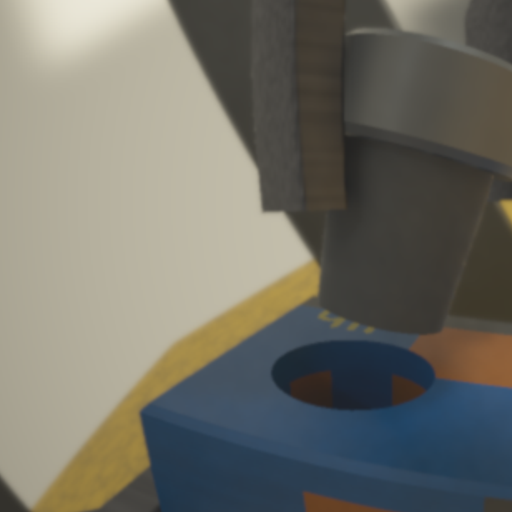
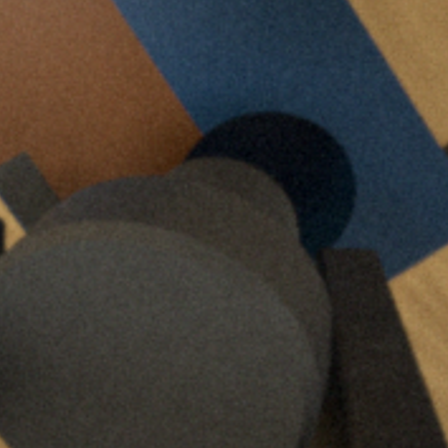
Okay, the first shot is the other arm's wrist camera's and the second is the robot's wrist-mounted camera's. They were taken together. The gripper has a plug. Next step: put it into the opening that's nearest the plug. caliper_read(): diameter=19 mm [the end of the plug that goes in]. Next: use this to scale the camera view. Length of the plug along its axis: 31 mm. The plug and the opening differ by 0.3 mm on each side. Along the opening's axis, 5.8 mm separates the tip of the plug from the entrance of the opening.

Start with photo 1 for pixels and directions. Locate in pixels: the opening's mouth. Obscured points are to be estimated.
(353, 370)
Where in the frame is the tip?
(380, 314)
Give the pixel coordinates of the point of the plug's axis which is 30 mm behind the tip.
(439, 74)
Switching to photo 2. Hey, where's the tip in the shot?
(219, 229)
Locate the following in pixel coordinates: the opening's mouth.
(265, 196)
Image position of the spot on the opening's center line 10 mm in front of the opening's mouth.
(273, 235)
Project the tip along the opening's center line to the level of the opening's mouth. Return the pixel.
(217, 207)
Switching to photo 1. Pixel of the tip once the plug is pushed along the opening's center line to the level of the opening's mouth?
(380, 357)
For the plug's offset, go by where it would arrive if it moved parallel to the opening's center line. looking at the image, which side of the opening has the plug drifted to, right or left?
right
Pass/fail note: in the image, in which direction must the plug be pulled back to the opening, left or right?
Left
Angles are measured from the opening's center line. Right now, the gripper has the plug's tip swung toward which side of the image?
Left
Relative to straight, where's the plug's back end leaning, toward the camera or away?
It's leaning away from the camera.
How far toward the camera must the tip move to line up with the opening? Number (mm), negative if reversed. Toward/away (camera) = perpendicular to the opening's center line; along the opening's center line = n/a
4.0
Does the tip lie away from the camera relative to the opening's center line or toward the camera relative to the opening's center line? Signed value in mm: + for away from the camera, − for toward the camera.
4.0
